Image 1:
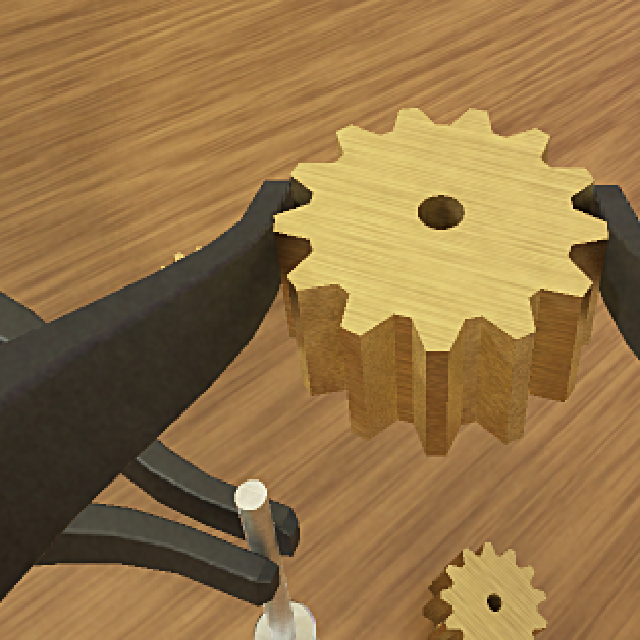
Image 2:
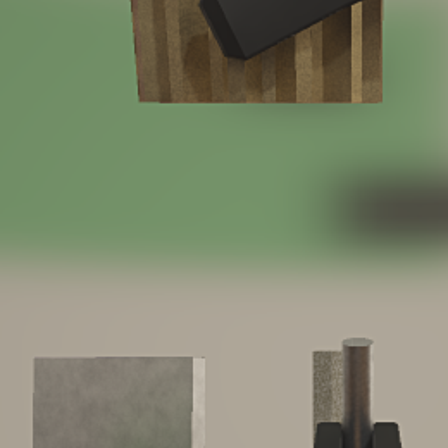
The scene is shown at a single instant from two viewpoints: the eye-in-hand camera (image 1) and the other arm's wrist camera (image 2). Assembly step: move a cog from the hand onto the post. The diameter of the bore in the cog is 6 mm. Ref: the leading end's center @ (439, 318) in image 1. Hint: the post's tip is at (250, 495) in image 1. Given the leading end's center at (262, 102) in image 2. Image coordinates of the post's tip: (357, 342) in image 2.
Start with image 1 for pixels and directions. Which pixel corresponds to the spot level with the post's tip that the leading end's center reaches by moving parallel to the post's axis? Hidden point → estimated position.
(437, 452)
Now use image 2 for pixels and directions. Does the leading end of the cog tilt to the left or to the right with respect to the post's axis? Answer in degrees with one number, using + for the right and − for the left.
0
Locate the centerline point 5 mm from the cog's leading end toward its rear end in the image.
(261, 72)
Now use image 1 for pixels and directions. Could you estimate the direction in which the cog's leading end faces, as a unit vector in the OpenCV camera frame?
[0.00, 0.77, 0.64]
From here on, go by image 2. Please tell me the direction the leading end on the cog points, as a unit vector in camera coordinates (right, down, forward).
[0.00, 0.95, 0.31]
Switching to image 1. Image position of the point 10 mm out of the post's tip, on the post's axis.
(243, 462)
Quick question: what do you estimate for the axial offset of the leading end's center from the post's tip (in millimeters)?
36.2
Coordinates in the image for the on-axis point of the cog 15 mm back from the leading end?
(440, 248)
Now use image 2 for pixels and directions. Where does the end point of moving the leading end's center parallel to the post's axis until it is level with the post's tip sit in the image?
(269, 302)
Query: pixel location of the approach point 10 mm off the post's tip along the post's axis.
(357, 280)
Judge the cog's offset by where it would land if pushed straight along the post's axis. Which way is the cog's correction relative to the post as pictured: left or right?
Right
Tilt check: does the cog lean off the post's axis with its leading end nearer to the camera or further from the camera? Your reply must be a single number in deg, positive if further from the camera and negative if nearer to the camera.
0
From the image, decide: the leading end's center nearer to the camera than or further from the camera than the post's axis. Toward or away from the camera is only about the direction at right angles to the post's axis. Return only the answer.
further
